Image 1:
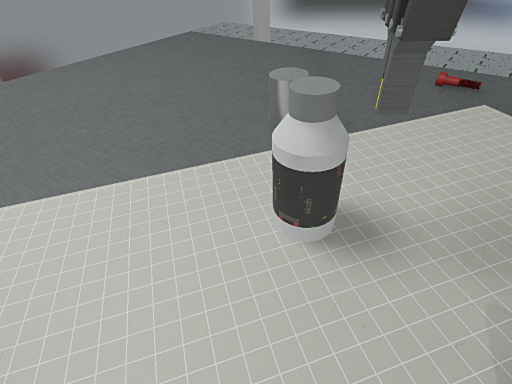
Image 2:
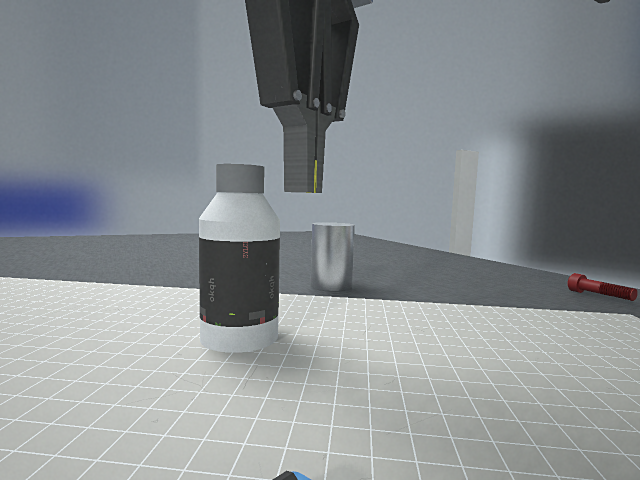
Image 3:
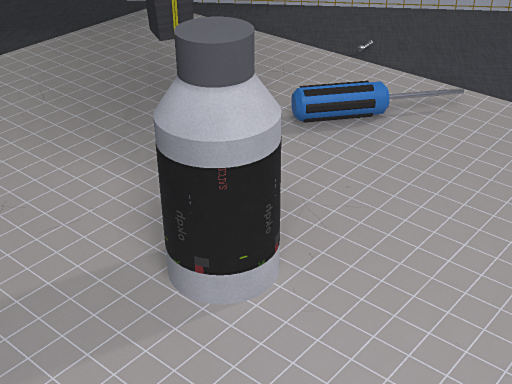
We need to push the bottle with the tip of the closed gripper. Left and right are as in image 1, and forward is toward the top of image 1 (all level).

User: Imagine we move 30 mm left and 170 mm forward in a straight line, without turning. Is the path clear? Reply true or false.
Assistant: true
